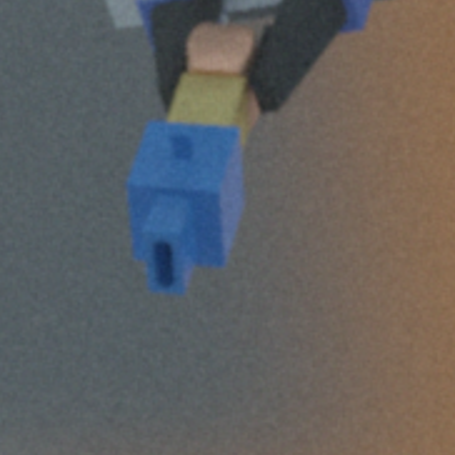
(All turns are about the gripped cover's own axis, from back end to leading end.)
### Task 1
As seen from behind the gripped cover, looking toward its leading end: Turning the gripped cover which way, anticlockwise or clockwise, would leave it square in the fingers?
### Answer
Clockwise

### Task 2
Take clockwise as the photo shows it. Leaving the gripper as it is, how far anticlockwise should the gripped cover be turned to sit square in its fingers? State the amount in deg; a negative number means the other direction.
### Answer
+14
